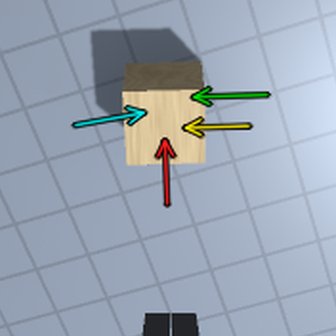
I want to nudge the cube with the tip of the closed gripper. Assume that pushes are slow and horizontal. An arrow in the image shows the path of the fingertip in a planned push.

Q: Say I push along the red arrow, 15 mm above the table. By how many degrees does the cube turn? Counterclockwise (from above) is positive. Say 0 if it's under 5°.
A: 0
